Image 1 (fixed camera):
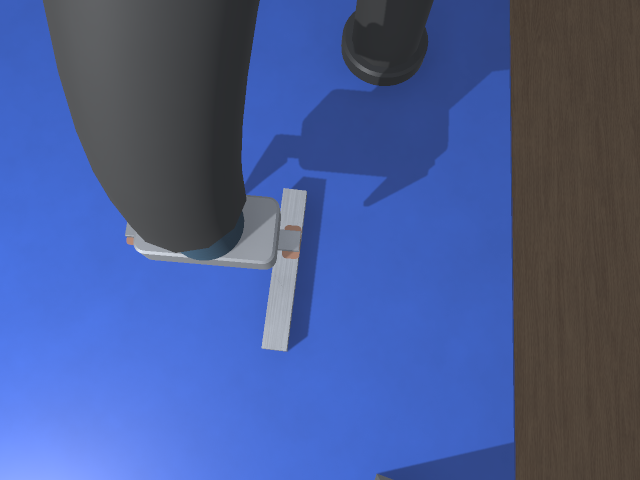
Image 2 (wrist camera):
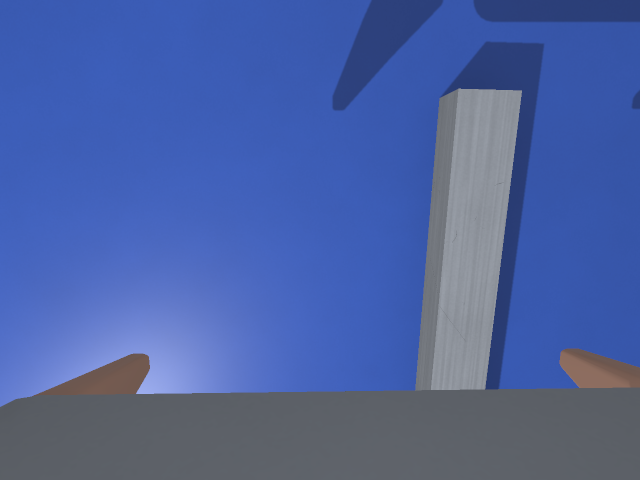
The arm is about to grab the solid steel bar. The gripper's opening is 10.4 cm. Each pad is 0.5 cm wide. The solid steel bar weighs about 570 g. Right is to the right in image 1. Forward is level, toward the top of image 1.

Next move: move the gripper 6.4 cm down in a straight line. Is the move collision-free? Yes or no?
No
